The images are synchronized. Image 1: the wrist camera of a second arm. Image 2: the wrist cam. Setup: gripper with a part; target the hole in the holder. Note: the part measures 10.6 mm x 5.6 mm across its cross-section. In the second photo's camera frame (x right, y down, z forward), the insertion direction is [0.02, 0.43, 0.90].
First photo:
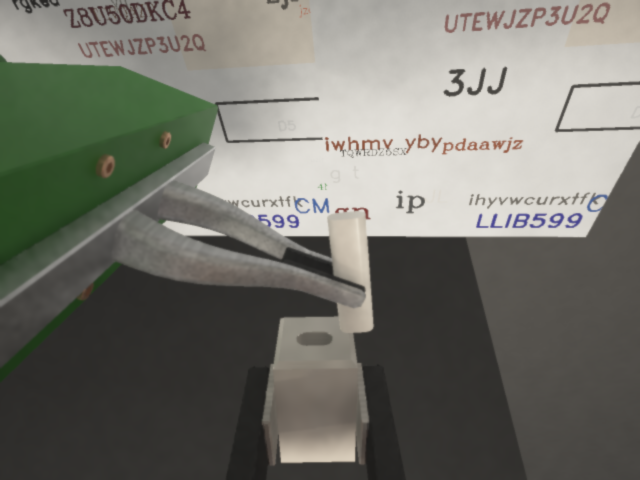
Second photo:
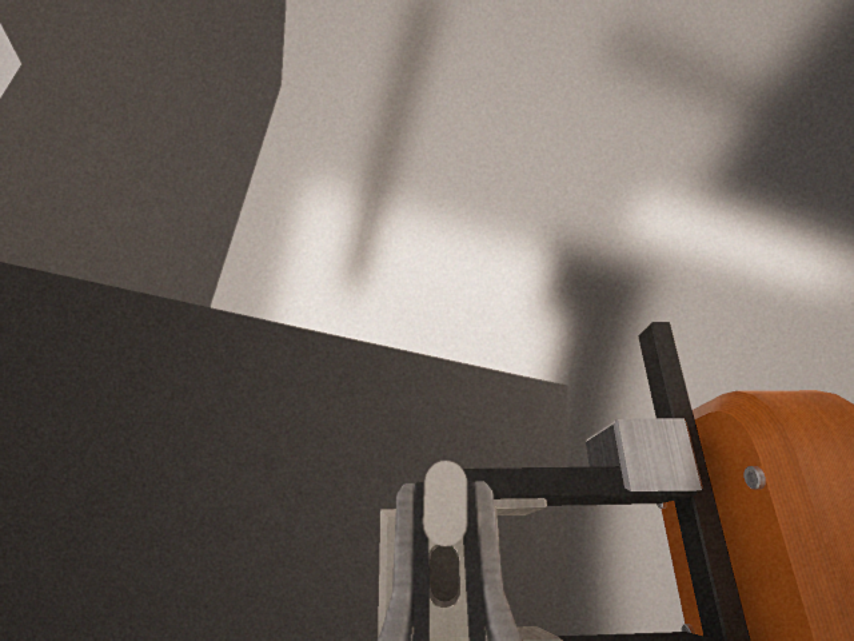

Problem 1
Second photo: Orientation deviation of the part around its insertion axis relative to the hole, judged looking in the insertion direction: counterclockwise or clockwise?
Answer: clockwise
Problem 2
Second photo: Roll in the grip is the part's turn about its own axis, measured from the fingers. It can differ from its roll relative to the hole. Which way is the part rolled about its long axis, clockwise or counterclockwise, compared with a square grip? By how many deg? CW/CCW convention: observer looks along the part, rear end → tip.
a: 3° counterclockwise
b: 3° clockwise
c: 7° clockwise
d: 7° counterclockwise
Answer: b
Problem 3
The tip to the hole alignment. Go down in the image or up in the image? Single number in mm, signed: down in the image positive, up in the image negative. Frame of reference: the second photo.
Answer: 13.5
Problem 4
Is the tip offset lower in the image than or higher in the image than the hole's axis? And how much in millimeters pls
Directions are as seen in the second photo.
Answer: Higher, 13.5 mm
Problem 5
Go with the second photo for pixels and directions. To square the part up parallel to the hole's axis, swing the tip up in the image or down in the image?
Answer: Down
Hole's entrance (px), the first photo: (314, 338)
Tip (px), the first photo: (356, 326)
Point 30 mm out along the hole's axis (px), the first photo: (312, 255)
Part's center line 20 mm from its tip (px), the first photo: (351, 272)
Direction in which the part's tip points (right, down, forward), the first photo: [0.12, 0.90, 0.41]
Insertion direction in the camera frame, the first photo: [0.02, 0.91, 0.41]
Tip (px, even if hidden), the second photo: (444, 501)
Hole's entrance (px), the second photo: (443, 575)
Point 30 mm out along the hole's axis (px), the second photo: (442, 580)
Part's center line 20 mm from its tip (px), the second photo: (444, 501)
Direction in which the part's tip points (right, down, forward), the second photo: [0.01, 0.34, 0.94]
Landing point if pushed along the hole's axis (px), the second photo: (444, 504)
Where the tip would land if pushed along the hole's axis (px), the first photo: (356, 339)
